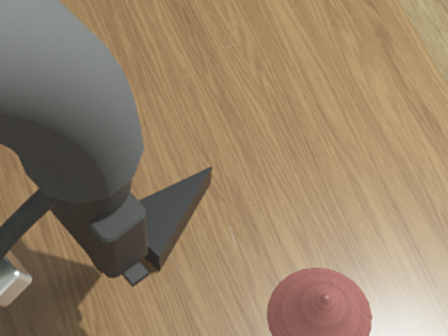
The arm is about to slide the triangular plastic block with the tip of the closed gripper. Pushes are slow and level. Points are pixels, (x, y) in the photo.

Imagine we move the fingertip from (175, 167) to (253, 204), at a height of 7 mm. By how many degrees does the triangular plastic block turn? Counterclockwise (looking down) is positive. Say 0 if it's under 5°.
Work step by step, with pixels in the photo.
In the photo, it goes mostly right.
The center of mass is at (161, 219).
The push's line passes above the center of mass.
Pushing right, above the center of mass, turns it clockwise.
Answer: -26
